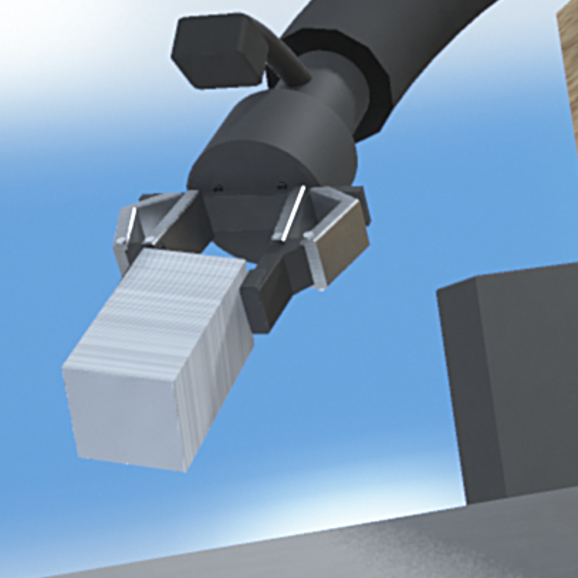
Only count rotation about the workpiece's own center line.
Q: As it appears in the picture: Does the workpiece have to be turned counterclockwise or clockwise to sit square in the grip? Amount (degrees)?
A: 9° counterclockwise
